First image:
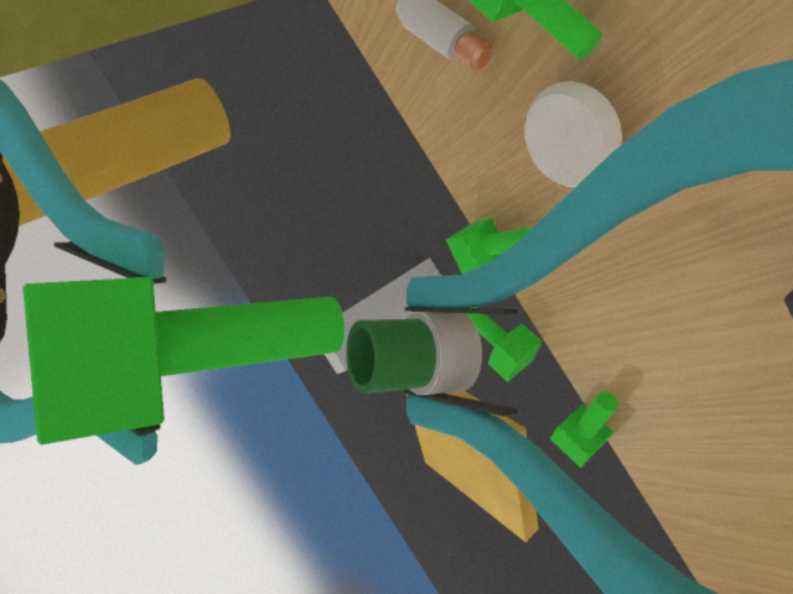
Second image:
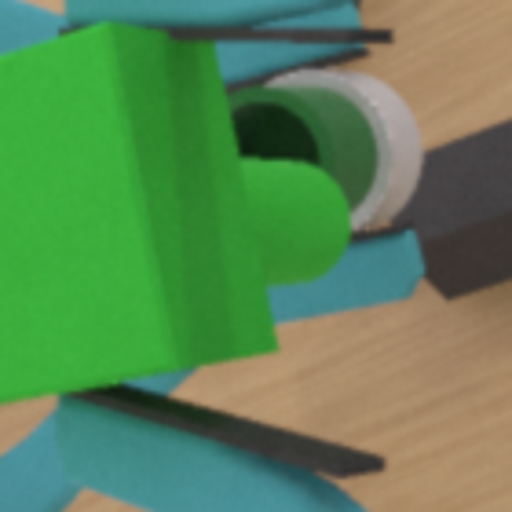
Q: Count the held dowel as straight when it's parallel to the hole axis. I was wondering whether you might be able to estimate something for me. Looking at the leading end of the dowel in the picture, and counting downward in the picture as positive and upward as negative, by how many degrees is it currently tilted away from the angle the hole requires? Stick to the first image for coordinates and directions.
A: -4°
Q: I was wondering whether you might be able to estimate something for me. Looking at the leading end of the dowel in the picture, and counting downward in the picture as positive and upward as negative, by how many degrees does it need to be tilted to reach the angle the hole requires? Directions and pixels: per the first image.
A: +4°
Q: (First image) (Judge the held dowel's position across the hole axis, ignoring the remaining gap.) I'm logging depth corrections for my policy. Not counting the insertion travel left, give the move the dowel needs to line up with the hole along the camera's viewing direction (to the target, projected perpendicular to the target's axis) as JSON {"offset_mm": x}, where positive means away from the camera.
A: {"offset_mm": -2.9}
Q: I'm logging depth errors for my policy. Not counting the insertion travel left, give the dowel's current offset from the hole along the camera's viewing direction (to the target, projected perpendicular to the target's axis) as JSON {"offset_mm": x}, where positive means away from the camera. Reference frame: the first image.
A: {"offset_mm": 2.9}
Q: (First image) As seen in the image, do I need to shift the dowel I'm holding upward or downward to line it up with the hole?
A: downward
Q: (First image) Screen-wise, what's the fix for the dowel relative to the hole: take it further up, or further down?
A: Take it further down on the screen.
